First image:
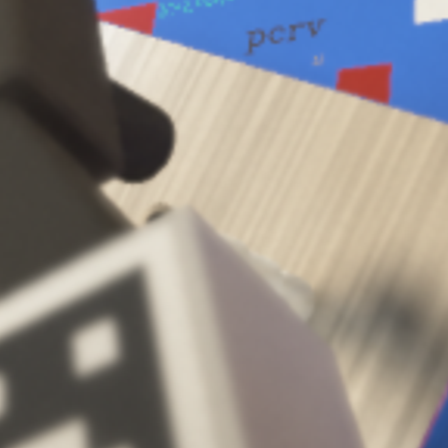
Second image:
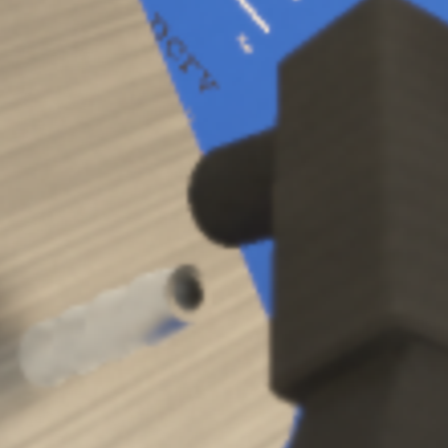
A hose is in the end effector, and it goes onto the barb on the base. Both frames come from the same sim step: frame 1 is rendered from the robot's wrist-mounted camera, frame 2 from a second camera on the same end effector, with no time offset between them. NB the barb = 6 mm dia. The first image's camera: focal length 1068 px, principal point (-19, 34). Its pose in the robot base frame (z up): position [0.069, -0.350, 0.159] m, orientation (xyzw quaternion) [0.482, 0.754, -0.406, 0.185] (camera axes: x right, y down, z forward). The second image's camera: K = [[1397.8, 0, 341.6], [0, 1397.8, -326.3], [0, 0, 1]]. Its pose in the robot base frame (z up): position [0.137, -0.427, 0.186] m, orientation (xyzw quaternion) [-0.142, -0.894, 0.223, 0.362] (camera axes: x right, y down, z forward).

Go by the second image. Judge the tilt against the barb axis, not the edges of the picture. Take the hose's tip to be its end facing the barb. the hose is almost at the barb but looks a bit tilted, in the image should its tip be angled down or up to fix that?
its tip should be angled down.

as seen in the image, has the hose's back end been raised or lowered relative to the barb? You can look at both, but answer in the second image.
it's been lowered.
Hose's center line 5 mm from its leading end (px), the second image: (257, 187)
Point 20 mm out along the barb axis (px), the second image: (321, 237)
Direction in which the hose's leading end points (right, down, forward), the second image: [-0.58, 0.42, 0.70]
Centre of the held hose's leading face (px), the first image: (140, 144)
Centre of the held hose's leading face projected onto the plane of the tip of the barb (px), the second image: (222, 199)
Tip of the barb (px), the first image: (156, 225)
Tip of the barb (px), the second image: (188, 293)
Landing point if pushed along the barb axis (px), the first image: (146, 148)
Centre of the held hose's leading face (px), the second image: (228, 196)

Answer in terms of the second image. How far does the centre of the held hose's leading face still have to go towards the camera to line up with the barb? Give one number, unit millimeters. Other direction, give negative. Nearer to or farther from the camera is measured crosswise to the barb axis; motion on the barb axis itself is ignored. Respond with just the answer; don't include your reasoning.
6.7

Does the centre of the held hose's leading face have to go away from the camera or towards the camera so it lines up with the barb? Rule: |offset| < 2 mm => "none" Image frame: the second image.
Towards

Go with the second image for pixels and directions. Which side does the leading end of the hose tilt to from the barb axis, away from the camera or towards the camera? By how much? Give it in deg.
3° away
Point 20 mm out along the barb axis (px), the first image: (29, 152)

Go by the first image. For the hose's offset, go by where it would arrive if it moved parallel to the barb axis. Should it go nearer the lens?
Yes

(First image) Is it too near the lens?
No

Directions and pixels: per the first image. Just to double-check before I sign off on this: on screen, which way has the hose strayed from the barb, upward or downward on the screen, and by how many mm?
Upward, 6.3 mm

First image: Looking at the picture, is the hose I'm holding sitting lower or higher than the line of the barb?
higher
